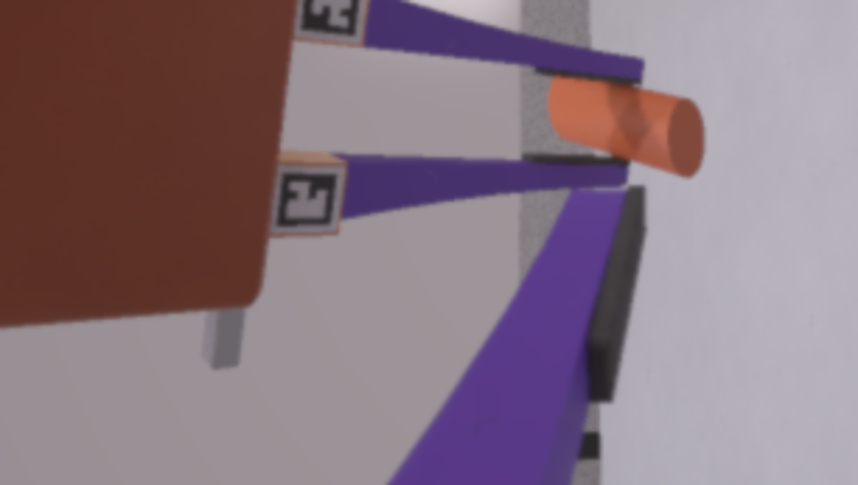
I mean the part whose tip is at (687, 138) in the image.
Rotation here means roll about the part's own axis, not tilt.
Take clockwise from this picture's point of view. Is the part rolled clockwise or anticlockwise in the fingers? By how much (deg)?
anticlockwise, 18 degrees
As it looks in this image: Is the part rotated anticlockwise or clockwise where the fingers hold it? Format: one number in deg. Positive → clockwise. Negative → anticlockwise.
-18
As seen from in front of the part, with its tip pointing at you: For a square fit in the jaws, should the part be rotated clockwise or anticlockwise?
clockwise
